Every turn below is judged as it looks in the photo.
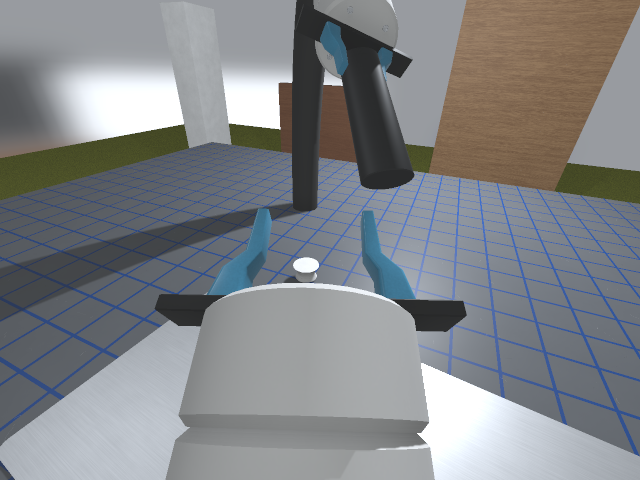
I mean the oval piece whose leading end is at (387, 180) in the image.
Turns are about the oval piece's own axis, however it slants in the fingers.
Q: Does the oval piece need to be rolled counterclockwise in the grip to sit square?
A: No
